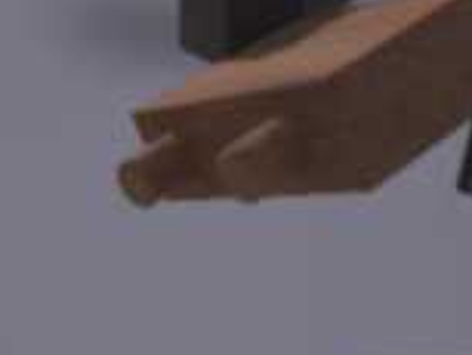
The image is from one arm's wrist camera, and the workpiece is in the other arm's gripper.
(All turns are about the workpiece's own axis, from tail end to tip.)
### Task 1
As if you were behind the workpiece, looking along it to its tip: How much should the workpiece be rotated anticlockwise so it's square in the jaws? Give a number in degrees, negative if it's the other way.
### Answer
32
